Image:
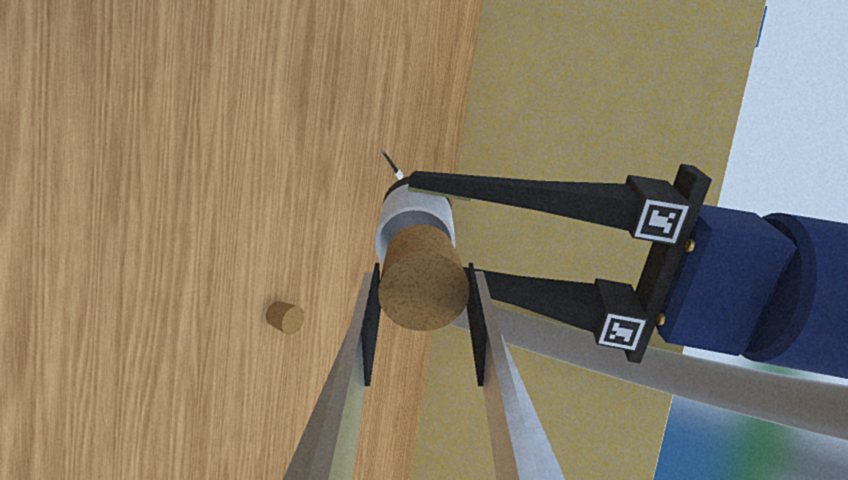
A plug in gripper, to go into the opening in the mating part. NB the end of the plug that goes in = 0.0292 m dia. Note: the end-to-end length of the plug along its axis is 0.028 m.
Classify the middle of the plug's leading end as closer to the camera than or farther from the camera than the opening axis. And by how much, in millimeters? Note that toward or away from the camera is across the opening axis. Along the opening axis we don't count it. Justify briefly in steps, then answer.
Leading end at (420, 255), opening at (415, 244)
Gap along the axis ≈ 9.5 mm
Pushed straight in, it lands at (420, 244)
Its miss has a component of 0.5 px farther from the camera
Scale that way ≈ 2.21 px/mm
Offset = 0.5 / 2.21 = 0.2 mm
=> farther, 0.2 mm
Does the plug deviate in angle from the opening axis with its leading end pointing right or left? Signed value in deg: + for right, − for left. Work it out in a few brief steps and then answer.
Leading end at (420, 255)
20 mm back along its center line: (423, 281)
If it were straight, that would be at (419, 281)
The difference has a component of 3.1 px right
At about 2.84 px/mm, that's 3.1 / 2.84 = 1.1 mm
Its back end leans asin(1.1 / 20) = 3° that way, so its leading end points left
=> -3
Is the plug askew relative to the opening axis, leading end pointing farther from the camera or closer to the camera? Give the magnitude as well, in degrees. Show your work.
If it were straight, the plug would be seen about 27° from end-on
It's seen about 28° from end-on
Its back end leans 28 - 27 = 1° farther from the camera, so its leading end points closer to the camera
=> closer, 1°
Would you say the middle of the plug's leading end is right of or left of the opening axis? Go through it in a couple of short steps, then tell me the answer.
Leading end at (420, 255), opening at (415, 244)
Gap along the axis ≈ 9.5 mm
Pushed straight in, it lands at (420, 244)
Its miss has a component of 5.3 px right
Scale that way ≈ 2.45 px/mm
Offset = 5.3 / 2.45 = 2.2 mm
=> right
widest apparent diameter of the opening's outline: 73 px
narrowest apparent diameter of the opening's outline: 65 px
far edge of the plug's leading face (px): (419, 284)
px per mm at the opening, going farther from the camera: 2.2
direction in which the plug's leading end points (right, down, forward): [-0.05, -0.43, 0.90]
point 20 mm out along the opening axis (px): (414, 267)
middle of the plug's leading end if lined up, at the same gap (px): (414, 254)
